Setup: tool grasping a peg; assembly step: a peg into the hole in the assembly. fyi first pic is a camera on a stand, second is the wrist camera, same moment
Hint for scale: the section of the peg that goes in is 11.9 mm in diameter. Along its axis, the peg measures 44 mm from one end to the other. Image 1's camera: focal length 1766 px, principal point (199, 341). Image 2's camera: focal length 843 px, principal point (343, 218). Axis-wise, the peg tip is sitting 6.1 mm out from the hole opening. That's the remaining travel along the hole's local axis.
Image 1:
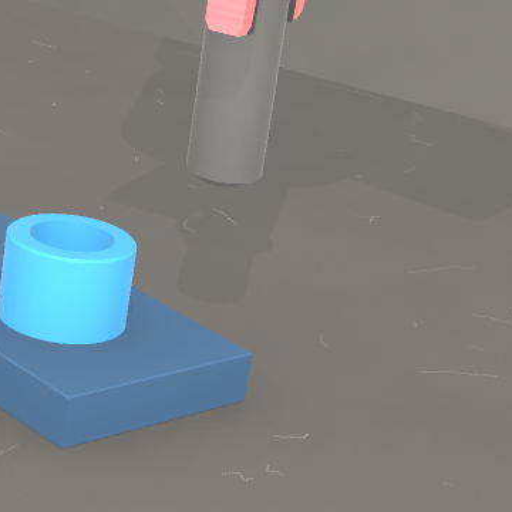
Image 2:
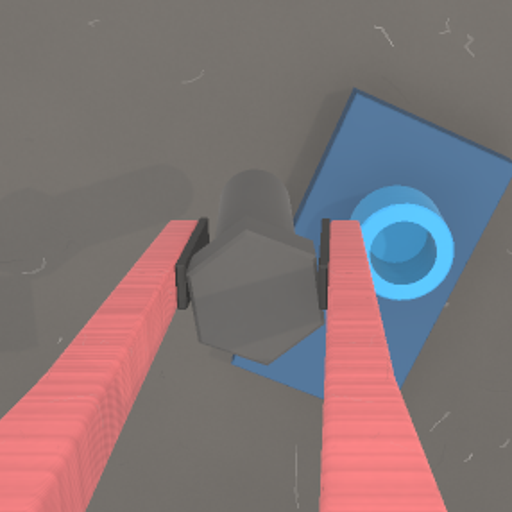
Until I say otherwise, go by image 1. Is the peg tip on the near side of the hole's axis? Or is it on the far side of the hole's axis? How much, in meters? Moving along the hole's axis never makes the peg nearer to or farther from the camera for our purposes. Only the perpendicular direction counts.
Far side, 0.020 m
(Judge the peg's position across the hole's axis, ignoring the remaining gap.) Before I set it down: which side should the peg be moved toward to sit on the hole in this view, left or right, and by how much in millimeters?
Left, 21 millimeters
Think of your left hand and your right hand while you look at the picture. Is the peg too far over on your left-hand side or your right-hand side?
It's too far over on the right-hand side.
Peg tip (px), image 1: (223, 175)
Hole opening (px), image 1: (72, 236)
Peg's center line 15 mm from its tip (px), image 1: (236, 83)
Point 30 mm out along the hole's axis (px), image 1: (98, 34)
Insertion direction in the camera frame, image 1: [-0.15, 0.91, 0.39]
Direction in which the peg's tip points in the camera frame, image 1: [-0.13, 0.89, 0.44]
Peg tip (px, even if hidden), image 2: (254, 201)
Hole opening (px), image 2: (403, 253)
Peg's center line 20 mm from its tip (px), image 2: (255, 238)
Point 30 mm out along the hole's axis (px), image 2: (427, 320)
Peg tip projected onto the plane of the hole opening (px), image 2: (256, 191)
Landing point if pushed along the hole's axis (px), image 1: (217, 212)
